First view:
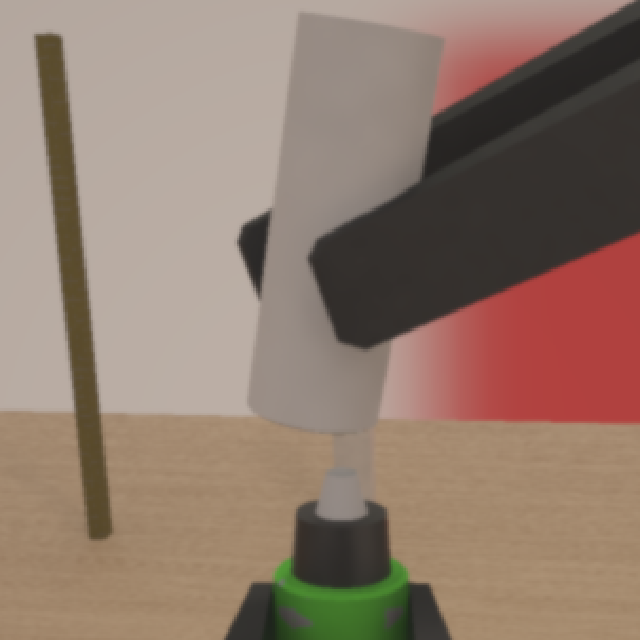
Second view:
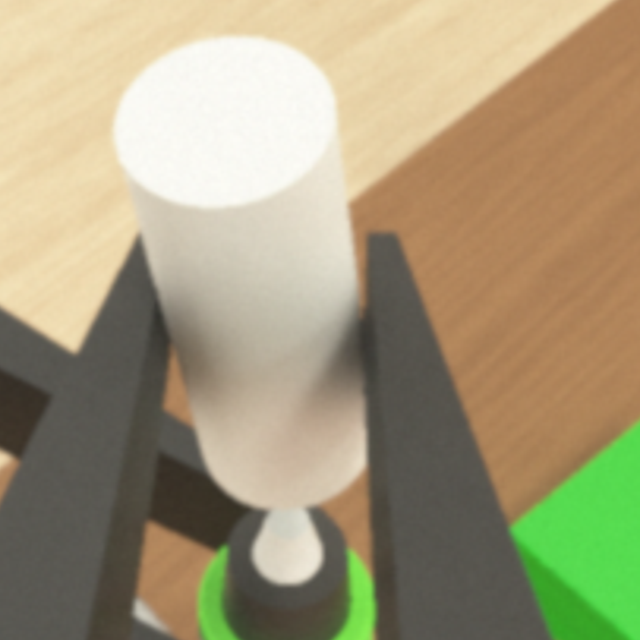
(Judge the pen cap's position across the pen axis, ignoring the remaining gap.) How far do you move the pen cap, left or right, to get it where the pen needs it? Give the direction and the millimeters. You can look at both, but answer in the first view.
3.8 mm right
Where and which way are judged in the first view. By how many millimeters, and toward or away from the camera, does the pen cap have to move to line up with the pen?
2.3 mm away from the camera.
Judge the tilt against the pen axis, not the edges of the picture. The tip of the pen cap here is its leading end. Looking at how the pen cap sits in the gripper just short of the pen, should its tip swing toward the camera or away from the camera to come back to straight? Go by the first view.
Its tip should swing 3.1° toward the camera.
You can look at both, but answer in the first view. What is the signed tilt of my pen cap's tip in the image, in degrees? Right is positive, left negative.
-8.6°
